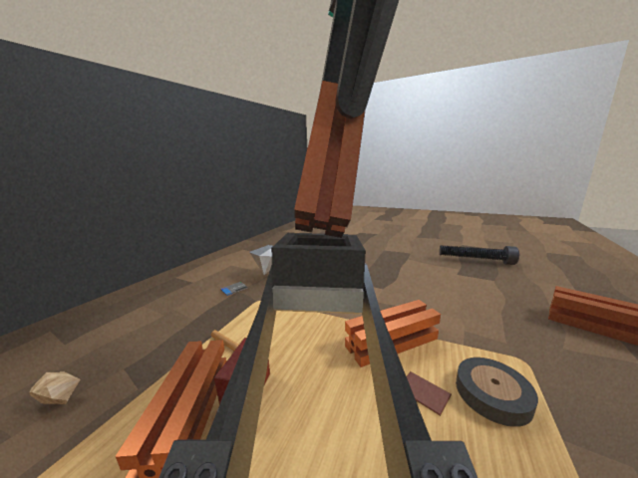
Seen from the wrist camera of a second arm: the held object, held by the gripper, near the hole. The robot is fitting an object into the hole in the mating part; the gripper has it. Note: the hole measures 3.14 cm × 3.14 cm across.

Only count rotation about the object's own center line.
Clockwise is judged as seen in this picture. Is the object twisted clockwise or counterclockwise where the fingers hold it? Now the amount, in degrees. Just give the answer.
19 degrees counterclockwise
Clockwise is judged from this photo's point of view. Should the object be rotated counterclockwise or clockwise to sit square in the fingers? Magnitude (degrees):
19 degrees clockwise
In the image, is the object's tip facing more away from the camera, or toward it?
toward
